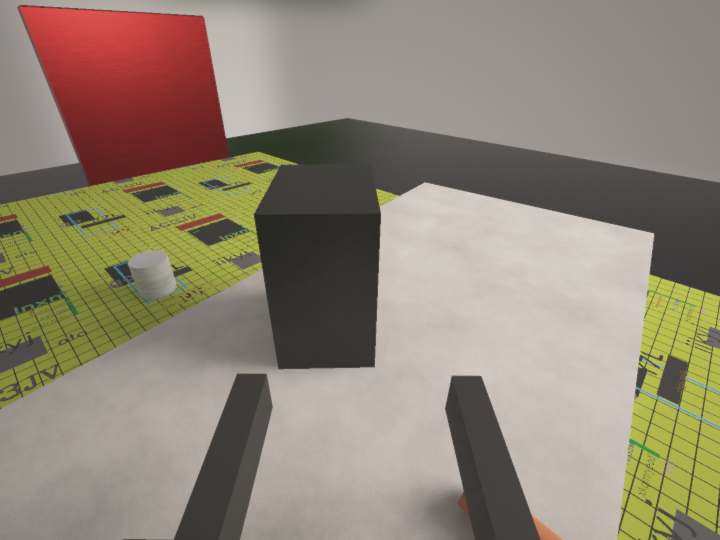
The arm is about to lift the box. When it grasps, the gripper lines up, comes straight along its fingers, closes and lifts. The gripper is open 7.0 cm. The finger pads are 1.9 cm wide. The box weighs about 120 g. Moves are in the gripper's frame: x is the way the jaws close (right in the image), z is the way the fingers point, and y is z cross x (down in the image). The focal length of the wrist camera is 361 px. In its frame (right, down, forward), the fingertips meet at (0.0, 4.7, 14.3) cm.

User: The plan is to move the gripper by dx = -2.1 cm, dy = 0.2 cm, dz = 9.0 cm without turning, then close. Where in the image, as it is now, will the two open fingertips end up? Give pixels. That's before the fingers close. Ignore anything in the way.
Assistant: (268, 271) and (383, 272)

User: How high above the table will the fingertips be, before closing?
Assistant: 4.8 cm

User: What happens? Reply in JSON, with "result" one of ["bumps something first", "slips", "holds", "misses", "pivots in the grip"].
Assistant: {"result": "holds"}

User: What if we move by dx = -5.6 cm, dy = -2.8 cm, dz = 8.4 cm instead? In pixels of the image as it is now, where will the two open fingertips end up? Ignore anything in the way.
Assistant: (194, 231) and (321, 232)

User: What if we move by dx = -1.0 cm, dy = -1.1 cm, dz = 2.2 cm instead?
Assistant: (256, 329) and (418, 330)

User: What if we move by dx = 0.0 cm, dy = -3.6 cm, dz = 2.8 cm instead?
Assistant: (274, 274) and (446, 275)
